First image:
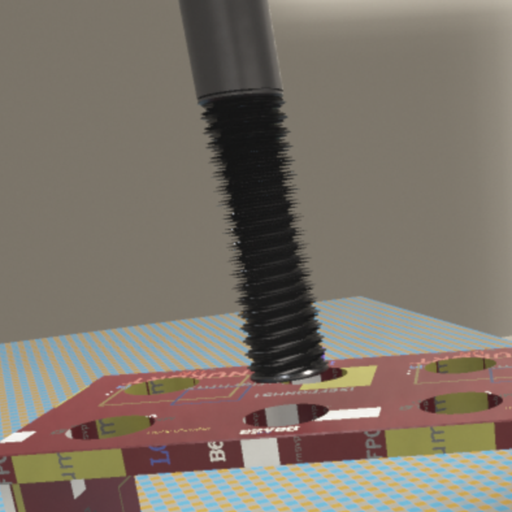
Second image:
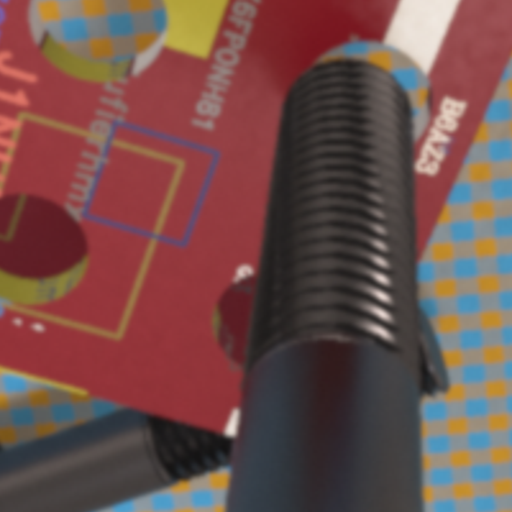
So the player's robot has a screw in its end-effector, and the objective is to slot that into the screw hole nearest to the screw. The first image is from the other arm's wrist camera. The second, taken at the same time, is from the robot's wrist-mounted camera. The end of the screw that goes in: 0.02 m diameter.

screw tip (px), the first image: [290, 375]
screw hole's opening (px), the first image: [286, 414]
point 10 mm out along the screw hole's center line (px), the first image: [280, 375]
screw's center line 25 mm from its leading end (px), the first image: [271, 272]
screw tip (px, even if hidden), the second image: [346, 113]
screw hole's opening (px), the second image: [365, 103]
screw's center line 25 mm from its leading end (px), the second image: [341, 206]
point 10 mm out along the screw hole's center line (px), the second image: [368, 133]
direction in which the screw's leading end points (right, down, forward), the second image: [0.05, -0.40, 0.92]
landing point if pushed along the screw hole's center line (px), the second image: [344, 87]
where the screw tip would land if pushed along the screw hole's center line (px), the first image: [294, 410]
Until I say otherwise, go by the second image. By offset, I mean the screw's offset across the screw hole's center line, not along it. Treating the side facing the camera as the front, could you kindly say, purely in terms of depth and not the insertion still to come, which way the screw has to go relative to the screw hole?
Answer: Toward the back
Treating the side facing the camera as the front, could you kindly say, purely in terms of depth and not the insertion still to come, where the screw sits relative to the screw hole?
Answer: In front of it
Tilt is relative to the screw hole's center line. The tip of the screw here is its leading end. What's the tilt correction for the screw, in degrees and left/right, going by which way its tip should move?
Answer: 4° left
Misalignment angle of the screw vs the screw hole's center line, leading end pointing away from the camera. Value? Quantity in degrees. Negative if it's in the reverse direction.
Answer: -2
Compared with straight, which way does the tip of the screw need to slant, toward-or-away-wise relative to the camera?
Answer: Away from the camera
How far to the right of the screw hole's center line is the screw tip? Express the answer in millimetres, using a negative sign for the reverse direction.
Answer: -2.9
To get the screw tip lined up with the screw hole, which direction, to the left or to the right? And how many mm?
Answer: right, 2.9 mm
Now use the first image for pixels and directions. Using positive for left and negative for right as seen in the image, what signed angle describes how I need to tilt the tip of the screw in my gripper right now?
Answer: 2°
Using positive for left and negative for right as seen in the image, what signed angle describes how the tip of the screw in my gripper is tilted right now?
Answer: -2°
